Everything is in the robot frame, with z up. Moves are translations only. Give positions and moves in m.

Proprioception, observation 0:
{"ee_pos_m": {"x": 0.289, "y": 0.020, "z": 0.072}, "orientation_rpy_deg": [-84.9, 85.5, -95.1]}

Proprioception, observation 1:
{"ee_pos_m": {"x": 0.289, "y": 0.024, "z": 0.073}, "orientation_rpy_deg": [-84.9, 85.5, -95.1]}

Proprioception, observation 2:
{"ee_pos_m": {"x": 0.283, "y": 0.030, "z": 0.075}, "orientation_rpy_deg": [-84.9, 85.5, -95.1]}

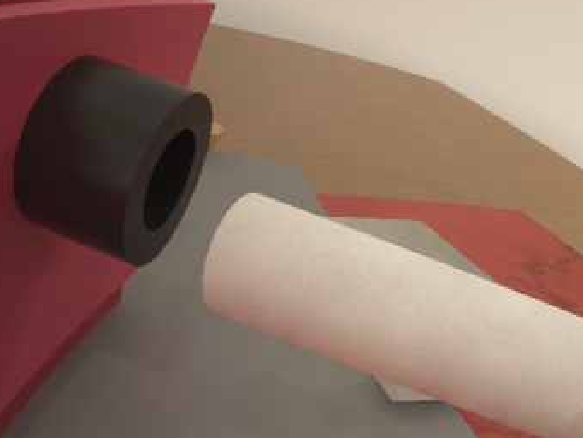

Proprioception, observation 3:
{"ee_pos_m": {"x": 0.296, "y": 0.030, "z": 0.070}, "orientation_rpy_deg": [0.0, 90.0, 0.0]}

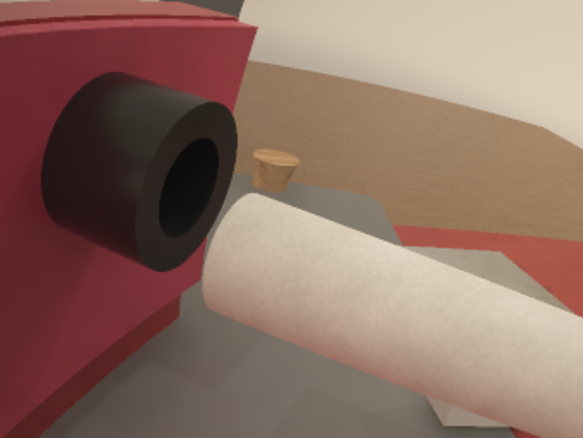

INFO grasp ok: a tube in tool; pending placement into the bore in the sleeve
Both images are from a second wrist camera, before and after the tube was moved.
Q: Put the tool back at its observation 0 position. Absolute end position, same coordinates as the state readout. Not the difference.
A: {"x": 0.289, "y": 0.020, "z": 0.072}

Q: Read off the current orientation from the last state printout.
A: [0.0, 90.0, 0.0]
